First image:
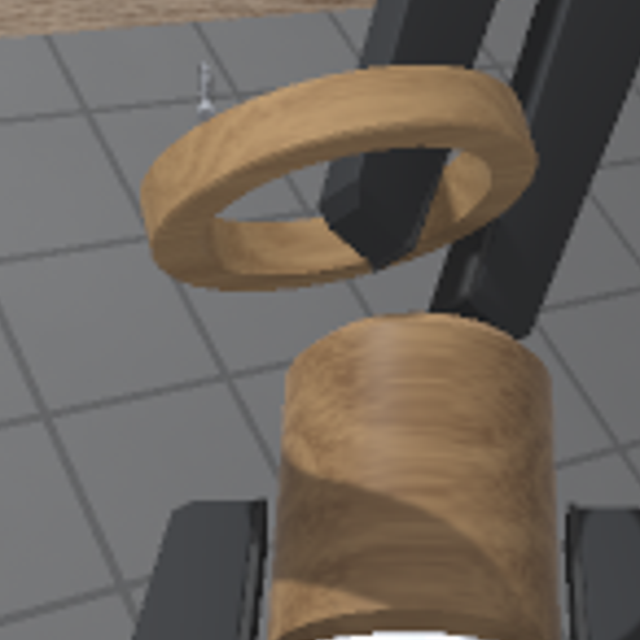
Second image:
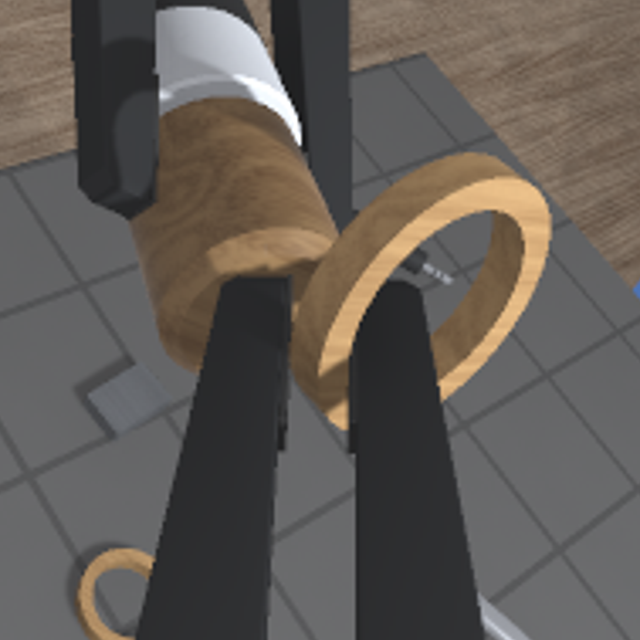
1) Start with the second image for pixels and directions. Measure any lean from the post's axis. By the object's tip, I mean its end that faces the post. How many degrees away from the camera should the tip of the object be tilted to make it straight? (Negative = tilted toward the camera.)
7°

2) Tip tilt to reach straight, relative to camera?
7° away from the camera.

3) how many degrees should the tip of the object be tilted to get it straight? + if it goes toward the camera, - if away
-7°

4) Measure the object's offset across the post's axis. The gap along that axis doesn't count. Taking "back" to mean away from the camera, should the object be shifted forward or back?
back

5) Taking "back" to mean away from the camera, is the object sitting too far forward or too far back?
too far forward

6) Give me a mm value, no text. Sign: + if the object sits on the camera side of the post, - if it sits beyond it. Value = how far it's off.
3

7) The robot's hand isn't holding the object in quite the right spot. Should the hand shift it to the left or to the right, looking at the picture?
It should shift it to the left.

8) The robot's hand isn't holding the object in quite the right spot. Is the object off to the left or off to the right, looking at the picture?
It's off to the right.

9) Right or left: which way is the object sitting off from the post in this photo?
right

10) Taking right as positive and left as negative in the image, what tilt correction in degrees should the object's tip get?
19°

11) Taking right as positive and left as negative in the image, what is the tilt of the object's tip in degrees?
-19°

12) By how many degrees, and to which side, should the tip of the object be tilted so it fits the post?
19° to the right
